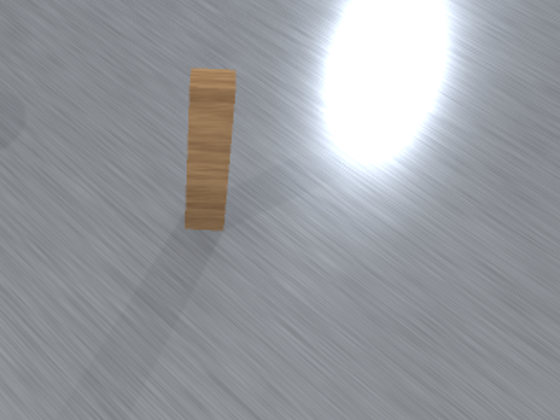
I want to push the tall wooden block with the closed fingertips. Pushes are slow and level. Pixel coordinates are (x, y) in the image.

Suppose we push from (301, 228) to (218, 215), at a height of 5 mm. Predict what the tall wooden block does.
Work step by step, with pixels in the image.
In the image, it goes mostly left.
The center of mass is at (208, 155). Projected to the push's height, it's at (205, 213).
The push's line passes through the center of mass.
Pushing left, through the center of mass, slides it with almost no turn.
Answer: It slides along with almost no turn.
